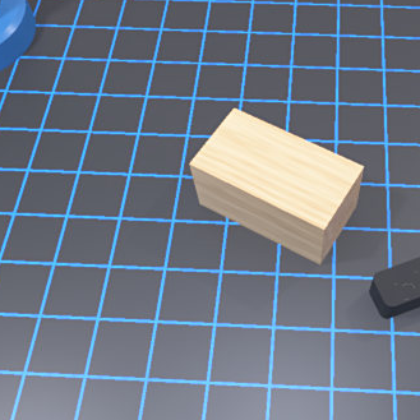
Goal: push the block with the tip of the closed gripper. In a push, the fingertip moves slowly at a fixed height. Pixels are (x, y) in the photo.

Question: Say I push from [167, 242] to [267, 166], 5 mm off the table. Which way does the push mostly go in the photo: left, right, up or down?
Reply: right

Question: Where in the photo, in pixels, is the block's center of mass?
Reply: [277, 186]

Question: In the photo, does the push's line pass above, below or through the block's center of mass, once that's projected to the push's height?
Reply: Above it

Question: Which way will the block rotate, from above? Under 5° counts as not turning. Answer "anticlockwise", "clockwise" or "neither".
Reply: clockwise
